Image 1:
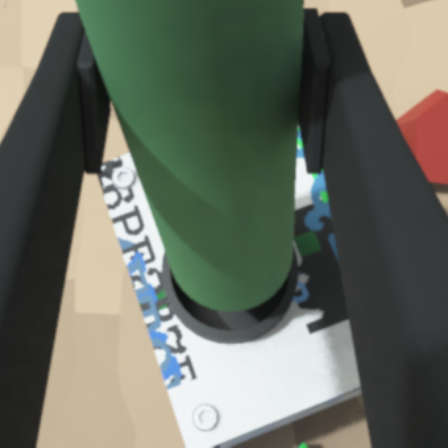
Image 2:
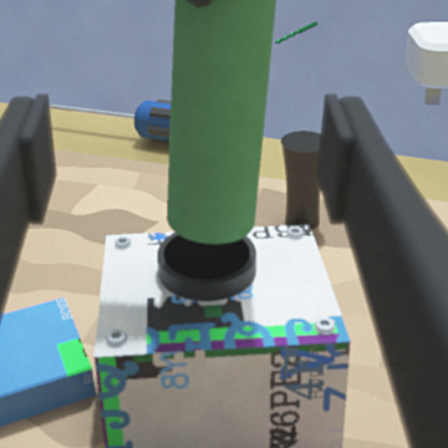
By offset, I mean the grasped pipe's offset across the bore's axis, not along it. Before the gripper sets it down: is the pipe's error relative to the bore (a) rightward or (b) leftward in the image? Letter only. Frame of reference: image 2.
a

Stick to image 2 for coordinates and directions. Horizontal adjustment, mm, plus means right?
-1.4 mm

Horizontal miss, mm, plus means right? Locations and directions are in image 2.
1.4 mm

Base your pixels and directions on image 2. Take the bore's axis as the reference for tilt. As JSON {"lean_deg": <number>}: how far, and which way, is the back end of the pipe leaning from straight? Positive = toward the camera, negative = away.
{"lean_deg": -2}

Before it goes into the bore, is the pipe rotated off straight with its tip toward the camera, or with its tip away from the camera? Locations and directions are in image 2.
It's rotated with its tip toward the camera.

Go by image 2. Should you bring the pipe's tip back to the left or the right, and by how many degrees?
The right, 5°

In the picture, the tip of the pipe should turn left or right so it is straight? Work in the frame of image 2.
right

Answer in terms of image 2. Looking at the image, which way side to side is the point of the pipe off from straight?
Left
